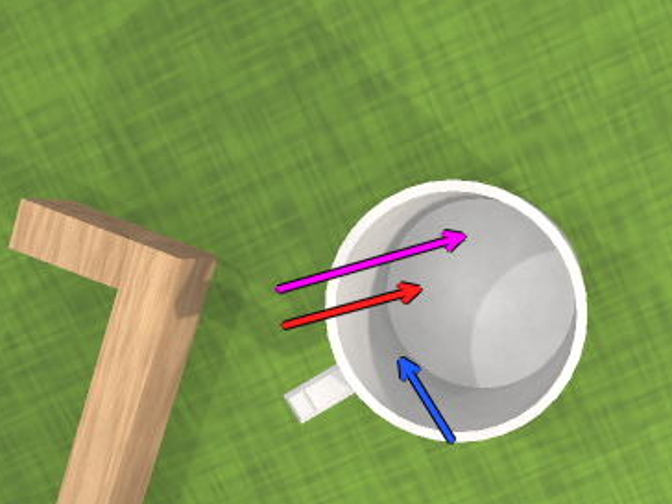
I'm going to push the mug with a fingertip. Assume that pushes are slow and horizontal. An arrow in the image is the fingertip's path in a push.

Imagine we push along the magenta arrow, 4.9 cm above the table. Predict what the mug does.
It slides, and turns clockwise by about 35° (seen from above).
